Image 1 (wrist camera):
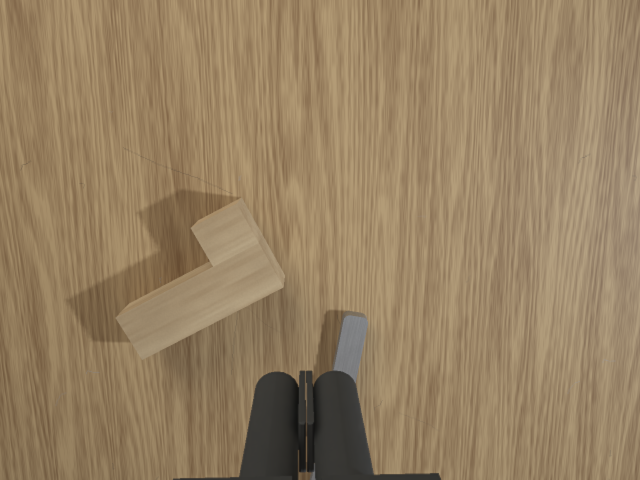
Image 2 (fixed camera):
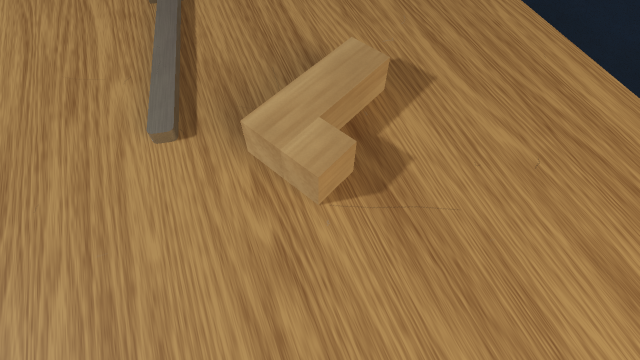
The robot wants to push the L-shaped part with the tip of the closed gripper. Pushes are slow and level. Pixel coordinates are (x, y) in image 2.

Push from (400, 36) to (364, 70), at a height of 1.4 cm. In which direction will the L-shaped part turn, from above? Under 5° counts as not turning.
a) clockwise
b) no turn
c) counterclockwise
b
